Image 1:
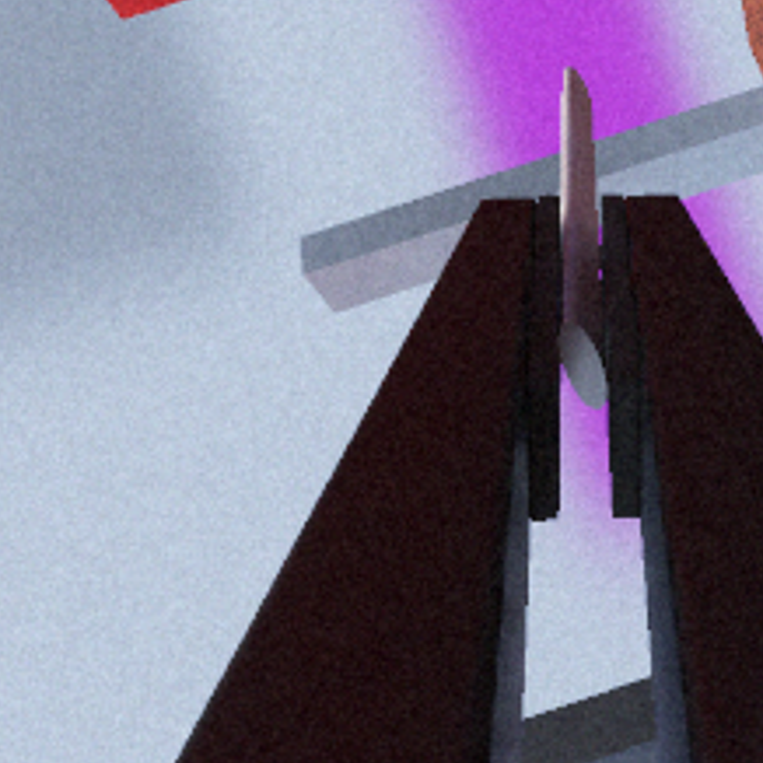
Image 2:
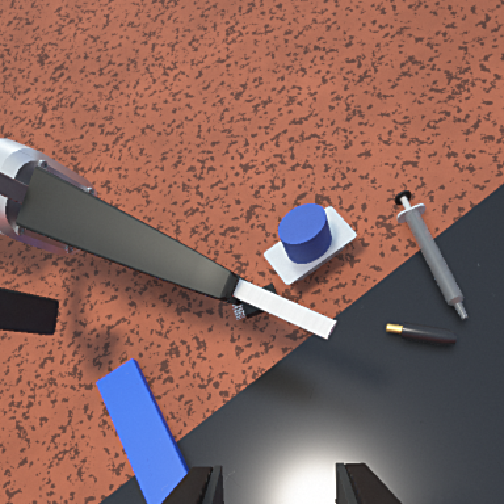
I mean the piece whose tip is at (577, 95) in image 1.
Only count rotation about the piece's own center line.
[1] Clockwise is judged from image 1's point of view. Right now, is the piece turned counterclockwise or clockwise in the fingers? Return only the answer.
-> counterclockwise
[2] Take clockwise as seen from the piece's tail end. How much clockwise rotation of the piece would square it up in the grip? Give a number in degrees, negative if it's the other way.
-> 17
